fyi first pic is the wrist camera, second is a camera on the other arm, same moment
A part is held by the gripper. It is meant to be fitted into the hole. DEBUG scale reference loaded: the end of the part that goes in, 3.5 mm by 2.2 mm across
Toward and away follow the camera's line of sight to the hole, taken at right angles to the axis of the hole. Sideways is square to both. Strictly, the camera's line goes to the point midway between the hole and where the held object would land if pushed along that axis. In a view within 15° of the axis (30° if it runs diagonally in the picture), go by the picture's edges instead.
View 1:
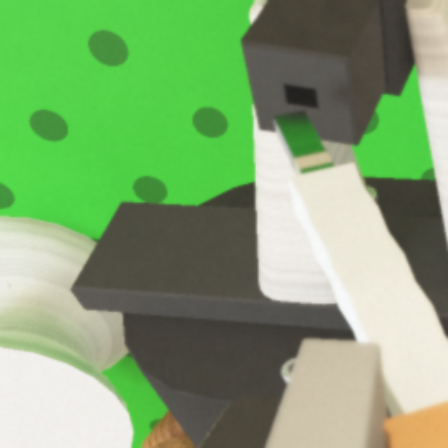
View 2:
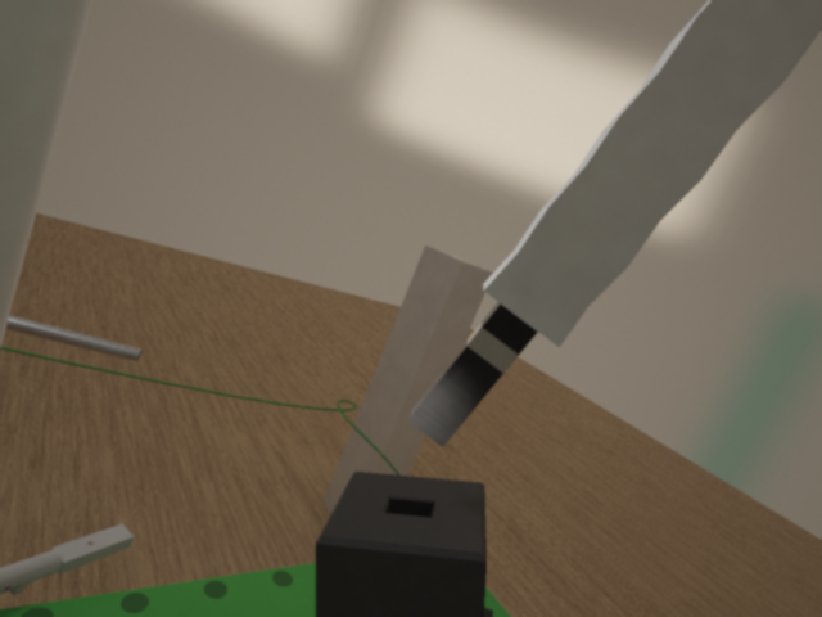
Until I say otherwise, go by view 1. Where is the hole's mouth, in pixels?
(300,97)
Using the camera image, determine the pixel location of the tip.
(290,121)
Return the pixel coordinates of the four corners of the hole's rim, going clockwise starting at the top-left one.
(283,84), (315,89), (317,109), (286,104)
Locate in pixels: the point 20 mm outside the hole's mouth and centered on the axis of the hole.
(238,205)
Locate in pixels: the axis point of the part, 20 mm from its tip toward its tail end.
(349,237)
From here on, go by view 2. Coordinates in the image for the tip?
(426,428)
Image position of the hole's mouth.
(410,506)
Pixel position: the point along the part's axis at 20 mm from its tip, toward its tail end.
(588,227)
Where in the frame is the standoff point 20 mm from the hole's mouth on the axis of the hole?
(417,259)
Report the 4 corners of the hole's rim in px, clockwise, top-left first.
(390,496), (434,500), (431,516), (384,511)
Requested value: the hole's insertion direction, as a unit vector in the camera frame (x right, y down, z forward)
[-0.03, 0.99, 0.14]
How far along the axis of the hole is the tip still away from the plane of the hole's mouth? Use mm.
6 mm
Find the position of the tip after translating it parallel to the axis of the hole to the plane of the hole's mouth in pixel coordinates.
(423,501)
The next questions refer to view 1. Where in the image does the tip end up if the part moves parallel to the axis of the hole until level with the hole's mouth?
(308,90)
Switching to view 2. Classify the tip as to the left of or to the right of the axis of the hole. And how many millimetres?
1 mm right
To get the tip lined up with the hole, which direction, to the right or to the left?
left
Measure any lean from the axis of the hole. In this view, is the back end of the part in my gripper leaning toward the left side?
No
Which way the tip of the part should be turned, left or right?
It should be turned to the right.
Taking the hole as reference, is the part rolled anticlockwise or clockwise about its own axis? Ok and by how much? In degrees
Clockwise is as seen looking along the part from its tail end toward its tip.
0°
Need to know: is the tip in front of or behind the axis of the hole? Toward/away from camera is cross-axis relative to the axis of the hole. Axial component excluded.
behind
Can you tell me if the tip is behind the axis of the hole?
yes
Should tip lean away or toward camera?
toward
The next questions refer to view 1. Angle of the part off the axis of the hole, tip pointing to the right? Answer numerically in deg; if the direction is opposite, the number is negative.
-29
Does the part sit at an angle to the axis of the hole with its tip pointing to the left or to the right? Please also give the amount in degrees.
29° left
